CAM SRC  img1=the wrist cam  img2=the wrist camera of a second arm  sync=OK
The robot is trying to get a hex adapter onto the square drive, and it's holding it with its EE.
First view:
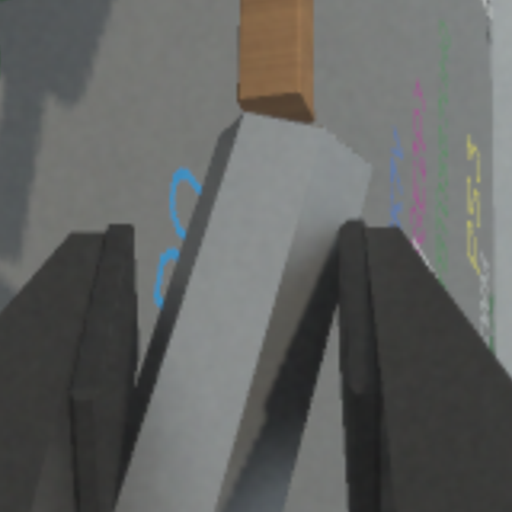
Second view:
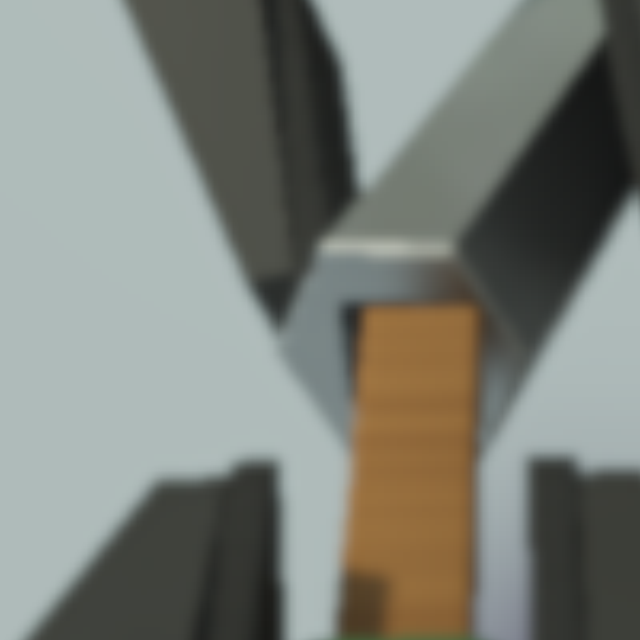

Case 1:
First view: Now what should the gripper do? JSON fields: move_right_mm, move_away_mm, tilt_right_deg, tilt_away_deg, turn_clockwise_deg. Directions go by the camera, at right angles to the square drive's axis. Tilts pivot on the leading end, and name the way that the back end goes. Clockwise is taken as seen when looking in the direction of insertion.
{"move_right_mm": -1.9, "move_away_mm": -1.2, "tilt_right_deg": 16, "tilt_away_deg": -5, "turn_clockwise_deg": -6}
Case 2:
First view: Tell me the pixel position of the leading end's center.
(295,148)
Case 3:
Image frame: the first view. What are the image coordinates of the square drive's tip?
(276,111)
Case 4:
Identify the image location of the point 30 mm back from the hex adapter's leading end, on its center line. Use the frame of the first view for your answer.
(197,477)
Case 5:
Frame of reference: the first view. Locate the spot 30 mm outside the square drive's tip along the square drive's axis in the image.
(273,438)
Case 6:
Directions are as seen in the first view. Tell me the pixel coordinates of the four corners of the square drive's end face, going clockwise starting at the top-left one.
(235,99), (300,91), (315,122), (253,130)
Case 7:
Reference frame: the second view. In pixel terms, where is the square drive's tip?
(423,358)
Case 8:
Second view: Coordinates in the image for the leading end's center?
(399,356)
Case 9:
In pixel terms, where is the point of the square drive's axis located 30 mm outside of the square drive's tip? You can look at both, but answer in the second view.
(437,134)
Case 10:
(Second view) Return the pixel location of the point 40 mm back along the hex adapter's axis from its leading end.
(584,89)
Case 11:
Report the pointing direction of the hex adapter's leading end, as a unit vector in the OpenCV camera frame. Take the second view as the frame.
[-0.28, 0.23, -0.93]
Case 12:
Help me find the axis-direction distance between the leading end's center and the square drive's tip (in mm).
3.3 mm
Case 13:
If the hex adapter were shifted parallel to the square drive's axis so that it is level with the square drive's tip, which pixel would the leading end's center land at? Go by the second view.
(397,386)
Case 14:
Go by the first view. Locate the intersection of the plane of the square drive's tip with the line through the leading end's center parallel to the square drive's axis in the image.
(295,117)
